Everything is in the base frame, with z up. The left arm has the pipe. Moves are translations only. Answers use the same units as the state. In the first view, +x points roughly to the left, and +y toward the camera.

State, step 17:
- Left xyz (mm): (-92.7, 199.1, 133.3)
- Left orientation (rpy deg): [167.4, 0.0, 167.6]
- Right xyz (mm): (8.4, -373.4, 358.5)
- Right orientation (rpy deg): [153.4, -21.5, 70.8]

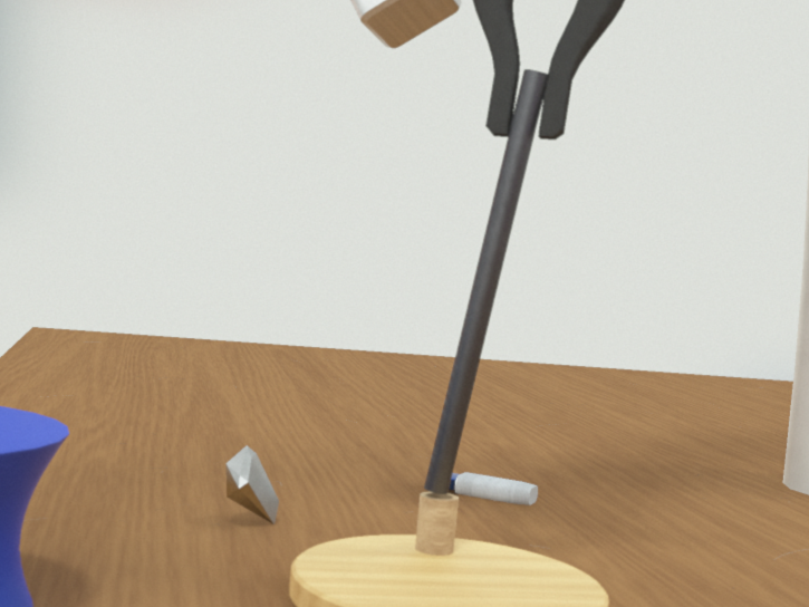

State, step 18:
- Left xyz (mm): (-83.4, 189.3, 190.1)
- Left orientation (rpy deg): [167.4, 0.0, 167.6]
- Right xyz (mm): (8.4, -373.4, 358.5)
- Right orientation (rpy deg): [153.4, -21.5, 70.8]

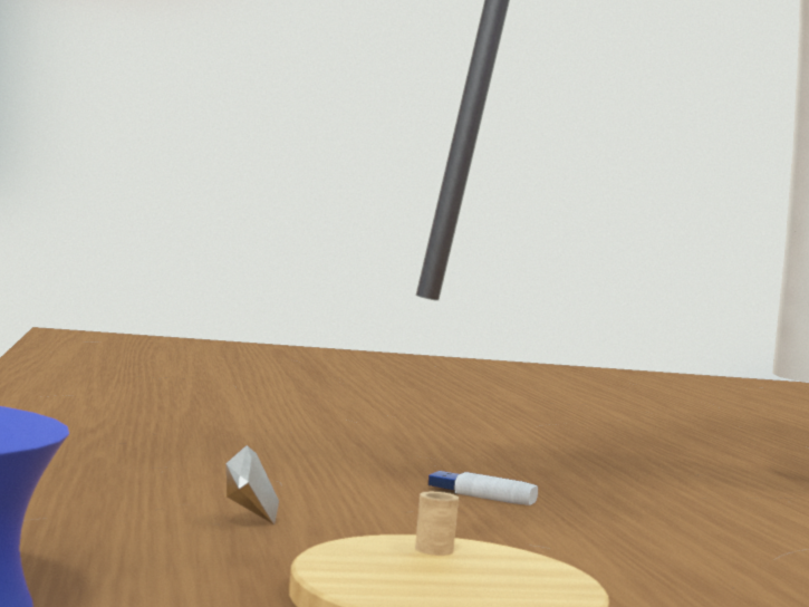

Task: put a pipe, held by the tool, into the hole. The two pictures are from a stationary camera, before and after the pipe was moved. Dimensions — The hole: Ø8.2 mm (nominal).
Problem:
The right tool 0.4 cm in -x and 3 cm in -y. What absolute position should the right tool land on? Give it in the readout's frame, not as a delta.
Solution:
(4.4, -403.4, 358.5)
